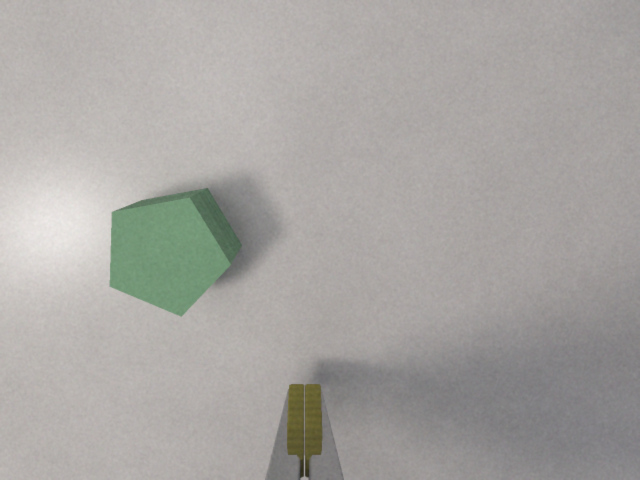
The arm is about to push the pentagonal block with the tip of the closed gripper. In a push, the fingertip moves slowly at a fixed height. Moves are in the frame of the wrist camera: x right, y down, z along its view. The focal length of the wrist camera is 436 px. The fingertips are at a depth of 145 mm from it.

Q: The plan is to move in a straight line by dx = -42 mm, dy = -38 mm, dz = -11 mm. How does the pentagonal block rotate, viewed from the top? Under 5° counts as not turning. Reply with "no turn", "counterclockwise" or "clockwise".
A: clockwise

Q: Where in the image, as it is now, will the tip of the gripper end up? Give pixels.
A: (166, 281)

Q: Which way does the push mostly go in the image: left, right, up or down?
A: left
